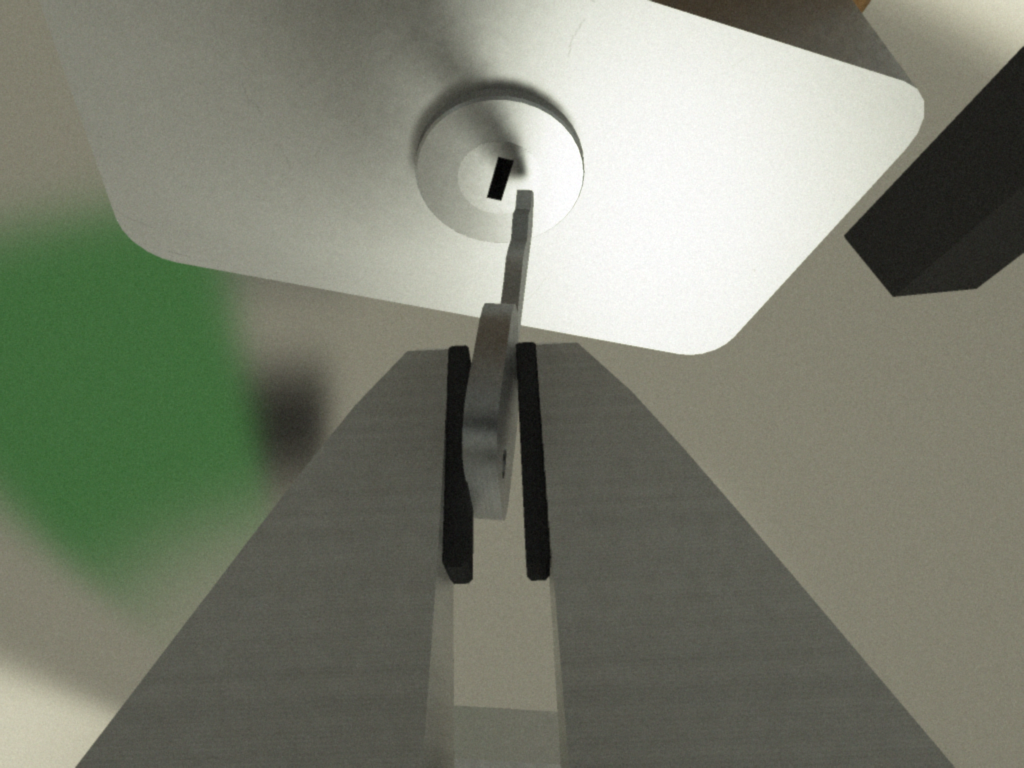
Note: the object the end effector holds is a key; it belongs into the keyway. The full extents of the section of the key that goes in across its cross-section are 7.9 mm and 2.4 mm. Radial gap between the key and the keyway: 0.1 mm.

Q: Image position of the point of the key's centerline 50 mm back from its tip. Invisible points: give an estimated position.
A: (488, 463)

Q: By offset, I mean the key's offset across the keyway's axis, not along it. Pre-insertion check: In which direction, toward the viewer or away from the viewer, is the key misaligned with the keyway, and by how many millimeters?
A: Away from the viewer, 1.2 mm

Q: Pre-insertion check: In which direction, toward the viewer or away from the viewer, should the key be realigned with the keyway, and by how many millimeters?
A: Toward the viewer, 1.2 mm

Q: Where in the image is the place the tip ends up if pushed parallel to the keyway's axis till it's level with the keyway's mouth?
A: (526, 185)

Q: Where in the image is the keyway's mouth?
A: (499, 179)

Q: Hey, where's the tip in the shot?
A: (526, 198)

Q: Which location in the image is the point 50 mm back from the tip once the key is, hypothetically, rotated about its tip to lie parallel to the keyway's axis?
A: (530, 476)

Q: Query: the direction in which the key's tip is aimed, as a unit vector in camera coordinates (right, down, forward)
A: [0.10, -0.79, 0.61]

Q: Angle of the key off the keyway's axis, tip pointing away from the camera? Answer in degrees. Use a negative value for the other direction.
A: 3

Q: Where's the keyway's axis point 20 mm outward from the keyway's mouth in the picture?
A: (497, 264)

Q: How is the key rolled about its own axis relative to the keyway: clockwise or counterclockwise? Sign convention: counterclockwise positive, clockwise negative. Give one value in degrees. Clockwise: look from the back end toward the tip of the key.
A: 18

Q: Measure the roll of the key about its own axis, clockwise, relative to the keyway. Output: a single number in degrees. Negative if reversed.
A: -18

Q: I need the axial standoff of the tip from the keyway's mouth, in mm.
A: 3.2 mm

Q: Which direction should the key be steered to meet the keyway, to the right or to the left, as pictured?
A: It should be steered to the left.

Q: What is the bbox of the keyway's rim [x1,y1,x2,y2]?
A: [486, 156, 514, 200]
